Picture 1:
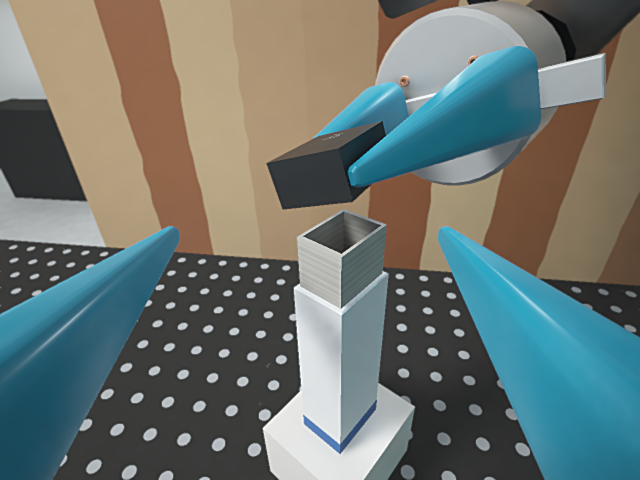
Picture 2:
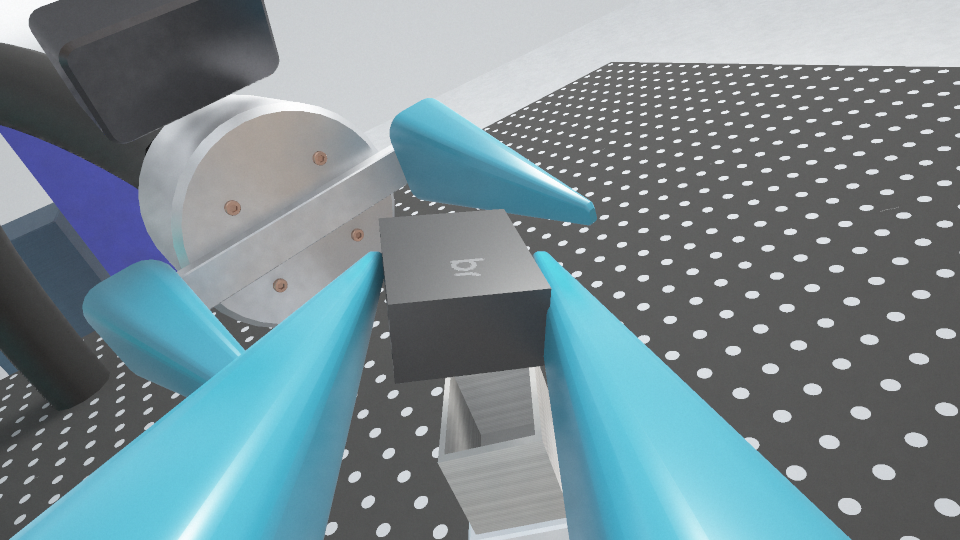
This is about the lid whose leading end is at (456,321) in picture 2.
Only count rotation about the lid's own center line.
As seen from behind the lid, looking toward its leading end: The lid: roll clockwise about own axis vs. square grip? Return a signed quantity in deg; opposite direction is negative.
-11
